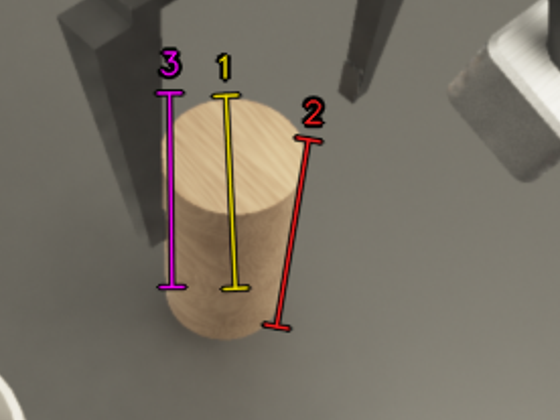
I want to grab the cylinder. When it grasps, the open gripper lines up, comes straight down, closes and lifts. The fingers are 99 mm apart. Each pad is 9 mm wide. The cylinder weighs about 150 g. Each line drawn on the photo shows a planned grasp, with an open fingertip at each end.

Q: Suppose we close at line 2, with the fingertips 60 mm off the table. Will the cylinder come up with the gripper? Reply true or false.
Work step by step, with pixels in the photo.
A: Open fingertips: (276, 326) and (308, 139)
Way in: clear.
The fingers overlap it by 41 mm from their tips.
They meet a corner or a slope.
That's too steep for friction to hold.
Answer: false
